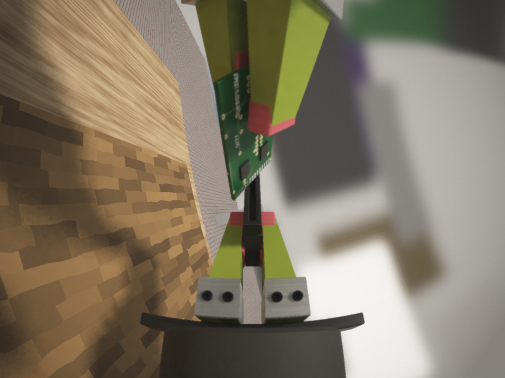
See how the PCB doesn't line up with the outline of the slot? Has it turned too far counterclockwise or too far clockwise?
clockwise
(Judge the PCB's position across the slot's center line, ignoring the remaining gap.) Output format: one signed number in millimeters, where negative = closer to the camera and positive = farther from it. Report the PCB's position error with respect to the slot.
6
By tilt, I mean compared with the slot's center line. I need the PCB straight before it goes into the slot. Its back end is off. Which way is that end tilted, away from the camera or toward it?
Toward the camera.
